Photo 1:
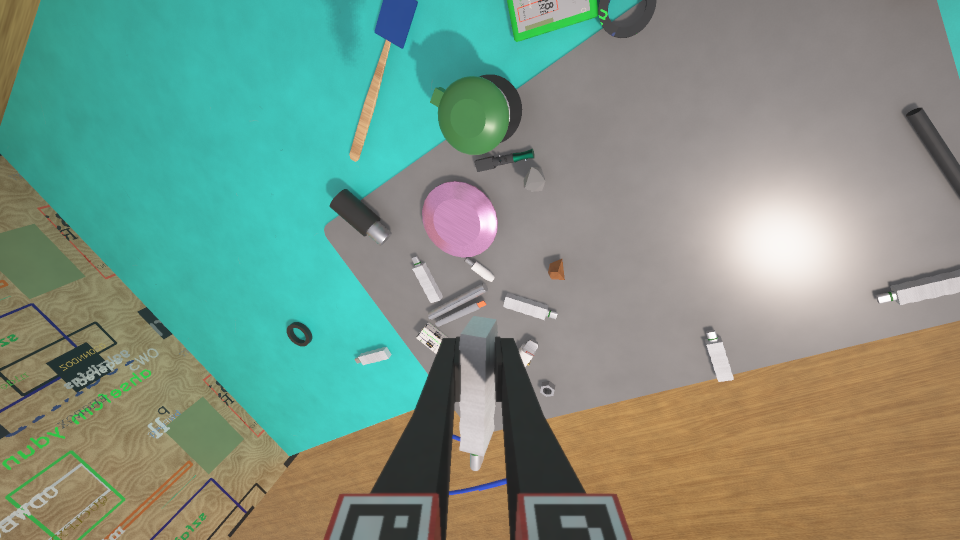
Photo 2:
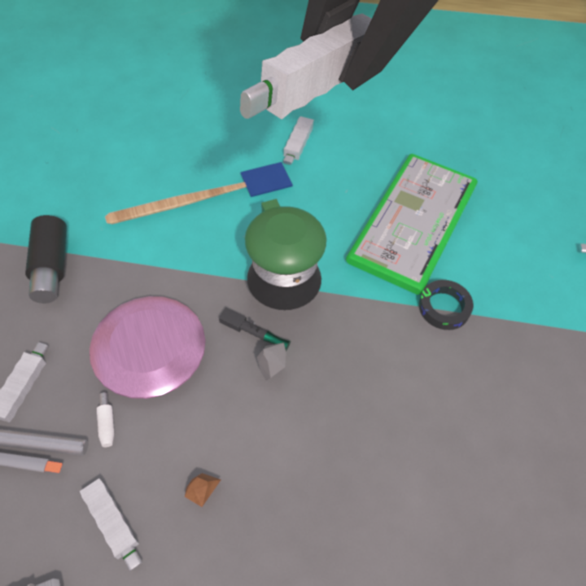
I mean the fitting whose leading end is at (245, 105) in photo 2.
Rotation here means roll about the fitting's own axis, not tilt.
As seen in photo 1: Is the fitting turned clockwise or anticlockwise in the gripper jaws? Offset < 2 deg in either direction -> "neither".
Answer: Clockwise
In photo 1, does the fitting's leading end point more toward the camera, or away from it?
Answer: Away
